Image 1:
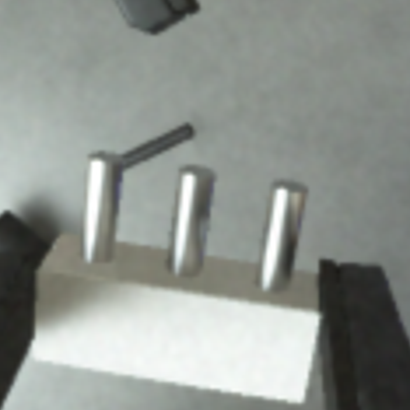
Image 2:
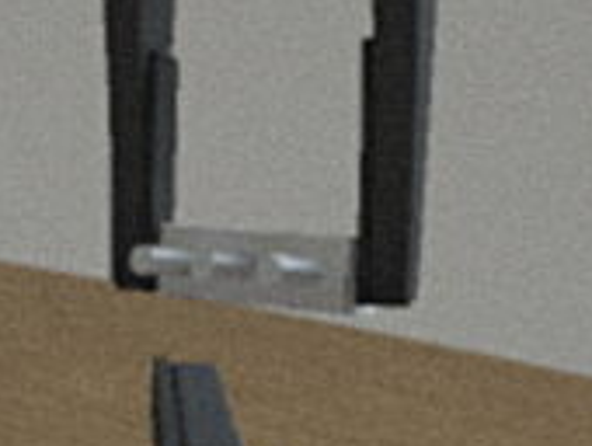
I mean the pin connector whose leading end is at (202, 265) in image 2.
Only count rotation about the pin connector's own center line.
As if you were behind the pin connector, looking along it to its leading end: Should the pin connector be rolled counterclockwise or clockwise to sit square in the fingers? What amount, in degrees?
clockwise, 2 deg

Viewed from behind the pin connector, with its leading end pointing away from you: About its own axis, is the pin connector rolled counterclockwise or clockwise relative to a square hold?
counterclockwise
